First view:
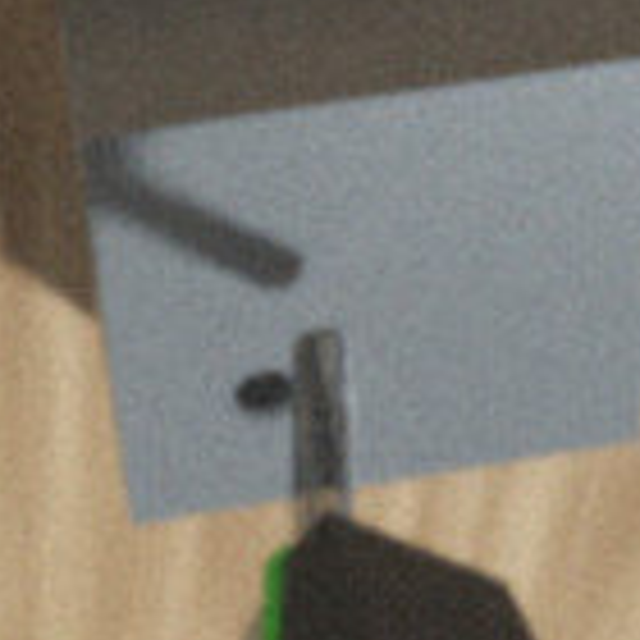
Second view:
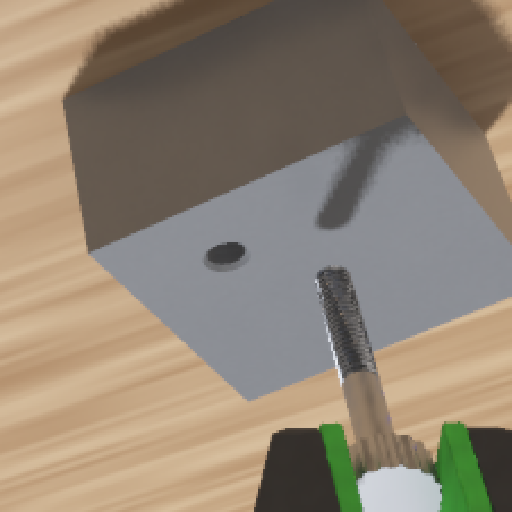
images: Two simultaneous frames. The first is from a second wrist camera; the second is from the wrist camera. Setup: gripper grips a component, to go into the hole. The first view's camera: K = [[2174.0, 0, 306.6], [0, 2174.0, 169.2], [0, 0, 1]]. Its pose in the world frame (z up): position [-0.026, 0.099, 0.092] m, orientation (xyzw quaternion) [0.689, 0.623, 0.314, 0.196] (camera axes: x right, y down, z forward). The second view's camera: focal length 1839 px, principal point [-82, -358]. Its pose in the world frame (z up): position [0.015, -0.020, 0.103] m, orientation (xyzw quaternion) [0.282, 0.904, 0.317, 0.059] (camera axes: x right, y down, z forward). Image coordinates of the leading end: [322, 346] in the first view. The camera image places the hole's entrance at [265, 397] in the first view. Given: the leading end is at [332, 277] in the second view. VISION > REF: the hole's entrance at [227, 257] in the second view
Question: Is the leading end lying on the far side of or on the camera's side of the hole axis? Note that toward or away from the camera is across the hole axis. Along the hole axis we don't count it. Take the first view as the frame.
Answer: camera's side
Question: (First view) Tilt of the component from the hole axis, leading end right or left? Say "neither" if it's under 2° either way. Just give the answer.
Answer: right
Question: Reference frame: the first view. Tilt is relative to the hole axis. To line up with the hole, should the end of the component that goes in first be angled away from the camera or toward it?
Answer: toward
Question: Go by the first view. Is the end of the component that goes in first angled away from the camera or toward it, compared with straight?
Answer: away
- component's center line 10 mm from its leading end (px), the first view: [323, 500]
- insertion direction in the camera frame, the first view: [-0.19, -0.66, 0.73]
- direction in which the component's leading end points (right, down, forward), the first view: [0.00, -0.65, 0.76]
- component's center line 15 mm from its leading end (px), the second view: [374, 434]
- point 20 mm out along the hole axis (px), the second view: [282, 492]
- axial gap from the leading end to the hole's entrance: 4 mm
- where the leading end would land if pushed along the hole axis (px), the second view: [321, 236]
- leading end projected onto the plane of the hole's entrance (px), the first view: [307, 291]
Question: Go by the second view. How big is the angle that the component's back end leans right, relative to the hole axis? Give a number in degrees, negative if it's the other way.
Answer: -1
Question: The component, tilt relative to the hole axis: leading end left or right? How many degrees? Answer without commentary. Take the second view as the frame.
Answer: 1° right
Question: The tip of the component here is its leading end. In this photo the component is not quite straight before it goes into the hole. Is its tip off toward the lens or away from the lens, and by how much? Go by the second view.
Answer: Away from the lens, 11°
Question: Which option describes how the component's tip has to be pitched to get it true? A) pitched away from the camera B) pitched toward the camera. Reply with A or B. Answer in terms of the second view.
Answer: B
